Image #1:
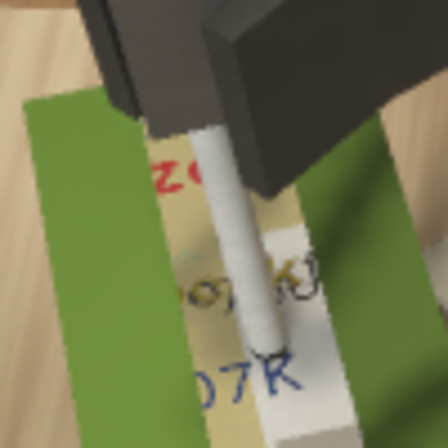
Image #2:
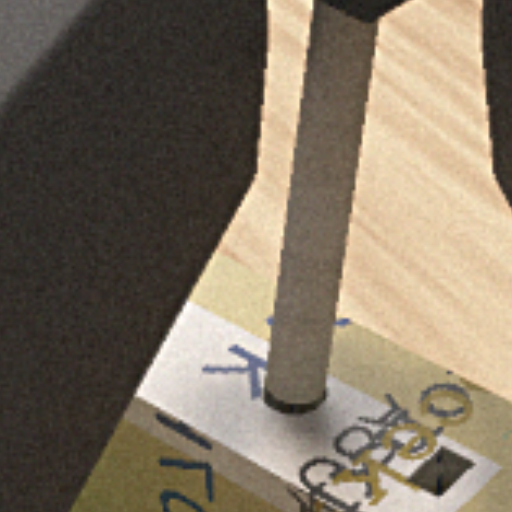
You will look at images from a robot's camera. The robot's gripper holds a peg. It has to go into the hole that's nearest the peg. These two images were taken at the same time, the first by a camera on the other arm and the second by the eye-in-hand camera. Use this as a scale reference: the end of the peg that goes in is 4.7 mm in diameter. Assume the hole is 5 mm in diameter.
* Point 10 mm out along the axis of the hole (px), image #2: (292, 286)
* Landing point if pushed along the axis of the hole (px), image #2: (294, 391)
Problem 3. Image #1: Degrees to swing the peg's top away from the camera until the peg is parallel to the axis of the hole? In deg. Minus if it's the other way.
-6
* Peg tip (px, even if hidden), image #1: (269, 343)
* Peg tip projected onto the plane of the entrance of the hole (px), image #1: (269, 345)
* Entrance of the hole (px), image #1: (270, 344)
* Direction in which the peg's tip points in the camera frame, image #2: [-0.12, 0.86, 0.50]
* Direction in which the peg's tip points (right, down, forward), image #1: [0.13, 0.60, 0.79]
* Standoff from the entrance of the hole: 0.04 cm
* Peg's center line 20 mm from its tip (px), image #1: (235, 220)
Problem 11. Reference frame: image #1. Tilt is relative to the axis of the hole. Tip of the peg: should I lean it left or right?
Left.
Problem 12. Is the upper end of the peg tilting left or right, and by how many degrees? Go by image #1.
Left, 4 degrees
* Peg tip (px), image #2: (294, 387)
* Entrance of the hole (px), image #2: (294, 392)
